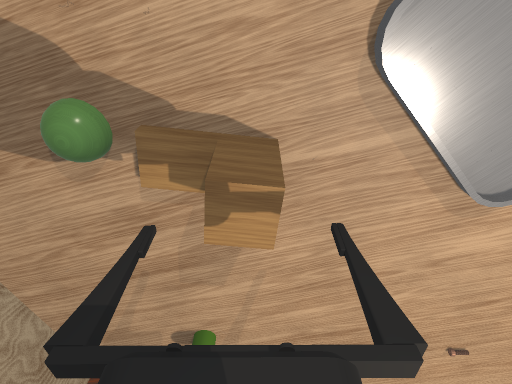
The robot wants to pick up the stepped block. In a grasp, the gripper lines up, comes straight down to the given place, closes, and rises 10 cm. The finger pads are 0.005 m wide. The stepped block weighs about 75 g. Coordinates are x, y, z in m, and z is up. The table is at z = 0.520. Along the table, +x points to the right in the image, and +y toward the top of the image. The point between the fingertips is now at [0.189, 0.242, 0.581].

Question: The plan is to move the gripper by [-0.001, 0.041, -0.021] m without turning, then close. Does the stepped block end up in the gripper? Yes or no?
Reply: No

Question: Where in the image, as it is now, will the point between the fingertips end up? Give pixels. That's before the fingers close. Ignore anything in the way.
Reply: [241, 141]

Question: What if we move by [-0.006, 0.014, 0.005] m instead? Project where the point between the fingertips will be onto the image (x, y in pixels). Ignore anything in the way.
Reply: [230, 210]

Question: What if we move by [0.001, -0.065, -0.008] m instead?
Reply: [247, 294]
